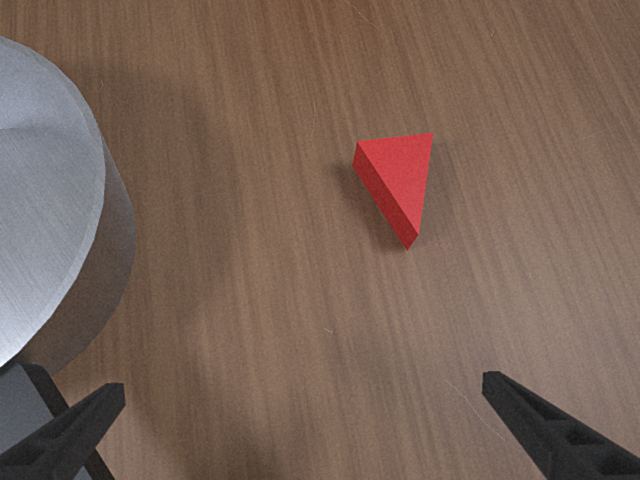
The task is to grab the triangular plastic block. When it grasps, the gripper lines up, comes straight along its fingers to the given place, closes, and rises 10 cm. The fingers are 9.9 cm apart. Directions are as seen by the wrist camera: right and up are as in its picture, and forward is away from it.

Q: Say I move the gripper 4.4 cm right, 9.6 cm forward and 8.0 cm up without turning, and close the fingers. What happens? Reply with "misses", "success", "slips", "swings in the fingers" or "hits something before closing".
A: success

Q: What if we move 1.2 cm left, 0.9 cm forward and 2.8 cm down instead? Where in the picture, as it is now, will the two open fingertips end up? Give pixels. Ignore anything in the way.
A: [98, 479] and [432, 467]

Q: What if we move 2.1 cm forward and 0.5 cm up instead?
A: [153, 355] and [458, 346]
